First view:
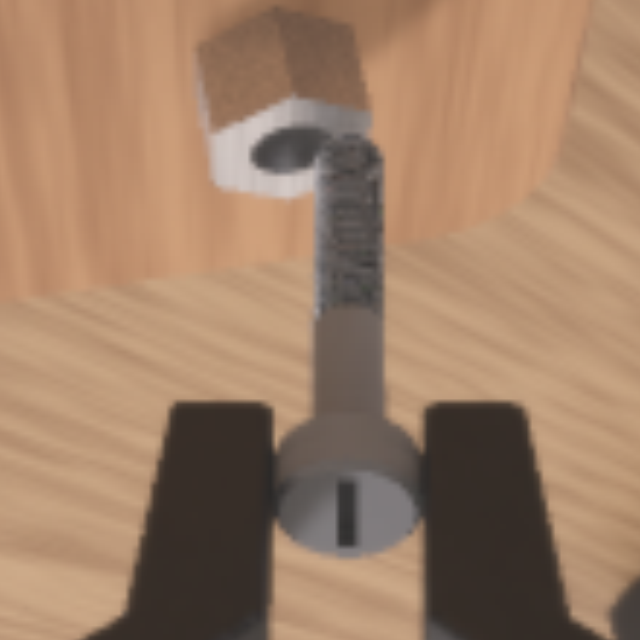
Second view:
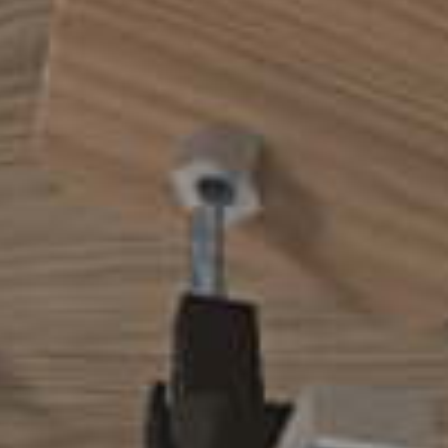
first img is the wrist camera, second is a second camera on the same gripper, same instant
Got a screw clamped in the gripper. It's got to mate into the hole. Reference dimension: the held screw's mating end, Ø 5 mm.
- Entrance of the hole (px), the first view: [291, 149]
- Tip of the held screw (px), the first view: [349, 158]
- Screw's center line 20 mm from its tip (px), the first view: [348, 361]
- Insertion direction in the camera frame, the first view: [-0.19, -0.90, 0.39]
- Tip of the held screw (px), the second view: [206, 215]
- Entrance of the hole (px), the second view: [215, 191]
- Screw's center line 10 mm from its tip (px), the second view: [206, 265]
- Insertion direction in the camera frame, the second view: [0.31, -0.81, 0.49]
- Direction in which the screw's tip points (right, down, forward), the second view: [0.01, -0.78, 0.63]
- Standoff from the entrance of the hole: 0.14 cm
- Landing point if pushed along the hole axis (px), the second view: [209, 208]
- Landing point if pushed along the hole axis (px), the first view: [345, 142]
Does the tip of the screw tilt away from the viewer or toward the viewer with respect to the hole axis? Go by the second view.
Away
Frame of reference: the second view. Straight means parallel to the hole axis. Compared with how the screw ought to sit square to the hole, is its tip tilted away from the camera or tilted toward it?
Away from the camera
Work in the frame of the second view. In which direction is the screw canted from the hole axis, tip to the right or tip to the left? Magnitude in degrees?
15 degrees left
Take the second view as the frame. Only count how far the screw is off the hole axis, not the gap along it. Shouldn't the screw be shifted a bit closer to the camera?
Yes
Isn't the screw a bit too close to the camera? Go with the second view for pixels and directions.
No
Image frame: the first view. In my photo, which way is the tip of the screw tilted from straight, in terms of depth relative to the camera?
Away from the camera
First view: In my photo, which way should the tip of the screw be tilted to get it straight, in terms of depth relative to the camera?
Toward the camera
